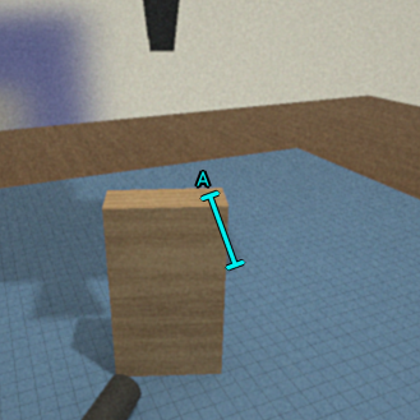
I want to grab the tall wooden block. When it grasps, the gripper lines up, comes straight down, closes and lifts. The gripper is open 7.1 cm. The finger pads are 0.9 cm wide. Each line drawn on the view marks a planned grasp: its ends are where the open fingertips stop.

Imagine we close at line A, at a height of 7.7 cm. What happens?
It's held firmly, and lifts cleanly.
